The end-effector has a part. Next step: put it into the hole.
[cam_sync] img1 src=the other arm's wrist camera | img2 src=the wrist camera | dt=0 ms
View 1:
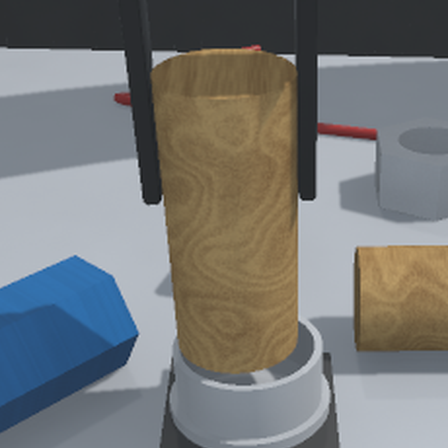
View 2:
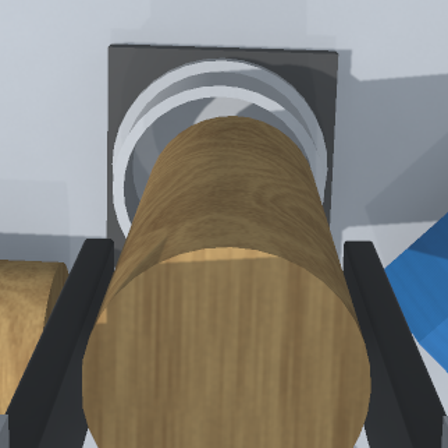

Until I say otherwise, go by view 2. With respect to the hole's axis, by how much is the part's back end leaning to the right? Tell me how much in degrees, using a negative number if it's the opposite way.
0
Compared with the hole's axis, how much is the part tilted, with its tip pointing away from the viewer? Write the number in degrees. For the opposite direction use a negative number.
+1
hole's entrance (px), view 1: x=247, y=344
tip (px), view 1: x=238, y=337
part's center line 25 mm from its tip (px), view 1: x=233, y=245
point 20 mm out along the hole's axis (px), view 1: x=244, y=272
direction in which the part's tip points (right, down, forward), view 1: [0.00, 0.78, 0.63]
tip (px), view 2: x=231, y=199
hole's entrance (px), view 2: x=218, y=190
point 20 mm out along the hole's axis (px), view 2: x=216, y=229
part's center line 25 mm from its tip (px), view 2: x=230, y=250
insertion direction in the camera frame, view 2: [-0.02, -0.16, 0.99]
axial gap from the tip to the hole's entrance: 1.4 mm
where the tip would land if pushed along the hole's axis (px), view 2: x=231, y=196
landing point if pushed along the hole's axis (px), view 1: x=238, y=342
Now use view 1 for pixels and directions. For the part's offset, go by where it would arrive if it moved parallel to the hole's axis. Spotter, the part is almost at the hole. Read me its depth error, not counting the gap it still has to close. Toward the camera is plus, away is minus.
-1.2 mm
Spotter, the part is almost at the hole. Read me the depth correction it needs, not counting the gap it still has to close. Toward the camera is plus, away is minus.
+1.2 mm
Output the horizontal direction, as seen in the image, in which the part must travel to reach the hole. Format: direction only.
right
